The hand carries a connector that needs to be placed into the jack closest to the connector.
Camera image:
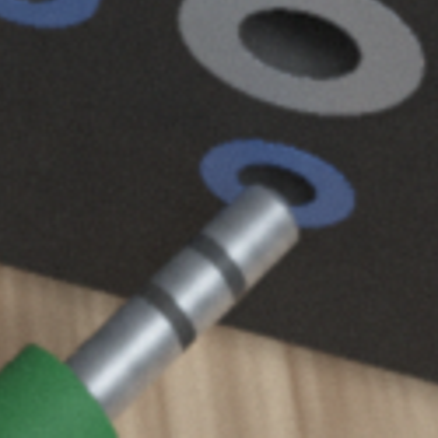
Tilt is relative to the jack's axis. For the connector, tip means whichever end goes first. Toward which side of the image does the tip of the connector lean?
Right
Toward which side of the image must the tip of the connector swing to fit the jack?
Left
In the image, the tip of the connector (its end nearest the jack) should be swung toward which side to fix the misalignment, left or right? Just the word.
left
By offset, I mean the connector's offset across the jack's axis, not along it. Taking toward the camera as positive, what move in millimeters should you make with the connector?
-0.9 mm
